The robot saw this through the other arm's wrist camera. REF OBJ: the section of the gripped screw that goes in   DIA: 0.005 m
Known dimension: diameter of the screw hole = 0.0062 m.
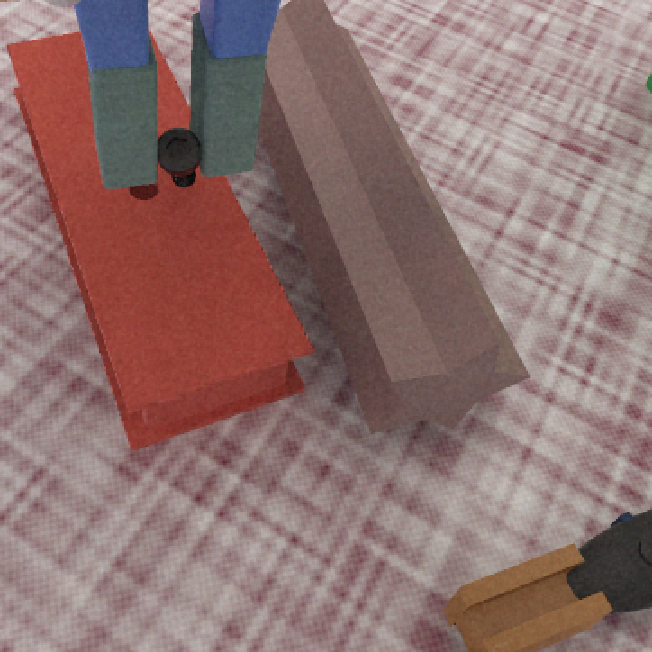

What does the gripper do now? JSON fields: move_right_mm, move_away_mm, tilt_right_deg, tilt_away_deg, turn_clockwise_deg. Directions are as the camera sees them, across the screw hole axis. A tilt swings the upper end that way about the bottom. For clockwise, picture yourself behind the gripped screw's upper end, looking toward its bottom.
{"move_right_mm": -7.9, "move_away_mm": -0.7, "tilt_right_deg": 4, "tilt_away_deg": 32, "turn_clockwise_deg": 0}
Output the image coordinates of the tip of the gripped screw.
(183, 176)
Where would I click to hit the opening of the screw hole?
(144, 188)
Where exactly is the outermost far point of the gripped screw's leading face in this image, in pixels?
(183, 164)
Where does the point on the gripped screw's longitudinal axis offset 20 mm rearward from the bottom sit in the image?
(179, 154)
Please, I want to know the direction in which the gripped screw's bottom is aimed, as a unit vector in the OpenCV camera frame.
[-0.07, 0.17, 0.98]
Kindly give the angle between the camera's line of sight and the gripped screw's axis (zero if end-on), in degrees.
11.3°
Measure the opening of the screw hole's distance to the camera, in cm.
16.9 cm
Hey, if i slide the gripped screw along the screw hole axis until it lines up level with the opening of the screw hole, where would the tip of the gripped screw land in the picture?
(183, 185)
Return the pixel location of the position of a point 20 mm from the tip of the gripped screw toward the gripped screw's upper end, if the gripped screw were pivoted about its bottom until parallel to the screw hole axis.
(185, 101)
